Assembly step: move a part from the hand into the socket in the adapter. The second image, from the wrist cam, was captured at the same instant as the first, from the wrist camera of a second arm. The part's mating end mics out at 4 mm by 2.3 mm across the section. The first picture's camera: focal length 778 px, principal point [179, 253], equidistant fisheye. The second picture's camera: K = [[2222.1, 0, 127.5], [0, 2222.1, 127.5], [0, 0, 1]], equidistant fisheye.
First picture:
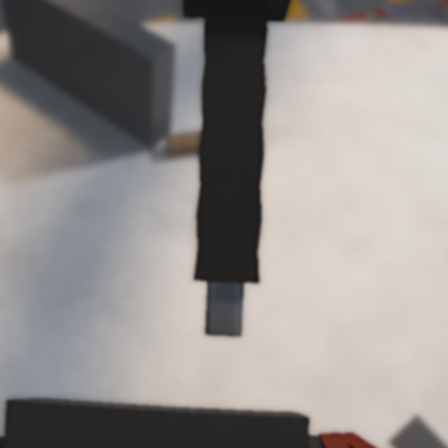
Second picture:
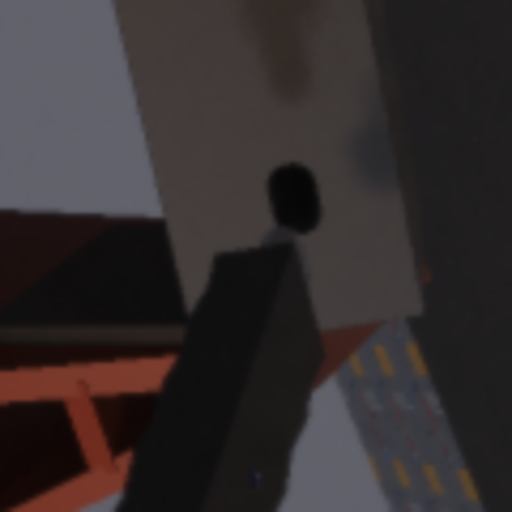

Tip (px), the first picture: [223, 336]
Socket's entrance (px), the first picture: [218, 409]
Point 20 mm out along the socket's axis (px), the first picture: [227, 216]
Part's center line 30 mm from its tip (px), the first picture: [234, 49]
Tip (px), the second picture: [286, 258]
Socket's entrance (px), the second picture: [294, 199]
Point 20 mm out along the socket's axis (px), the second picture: [283, 365]
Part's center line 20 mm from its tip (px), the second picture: [219, 452]
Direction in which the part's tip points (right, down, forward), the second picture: [0.22, -0.39, 0.89]
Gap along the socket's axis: 7.5 mm
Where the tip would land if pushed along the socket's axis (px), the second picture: [290, 201]
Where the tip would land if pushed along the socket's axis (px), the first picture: [219, 409]
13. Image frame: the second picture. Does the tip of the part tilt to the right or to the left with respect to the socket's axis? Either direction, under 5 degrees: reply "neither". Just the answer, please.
Right
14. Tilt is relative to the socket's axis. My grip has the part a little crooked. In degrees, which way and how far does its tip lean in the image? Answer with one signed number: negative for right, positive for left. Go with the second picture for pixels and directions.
-7°
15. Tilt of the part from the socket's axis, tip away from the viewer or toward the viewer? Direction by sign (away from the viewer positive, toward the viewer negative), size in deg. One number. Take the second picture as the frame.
-2
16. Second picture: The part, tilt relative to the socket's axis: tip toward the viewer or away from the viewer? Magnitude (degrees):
Toward, 2 degrees
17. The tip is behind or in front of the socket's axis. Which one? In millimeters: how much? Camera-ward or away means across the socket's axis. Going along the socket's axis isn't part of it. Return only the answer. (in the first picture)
In front, 0.2 mm
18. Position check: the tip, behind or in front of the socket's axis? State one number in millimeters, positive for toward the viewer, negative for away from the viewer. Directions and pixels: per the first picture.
0.2
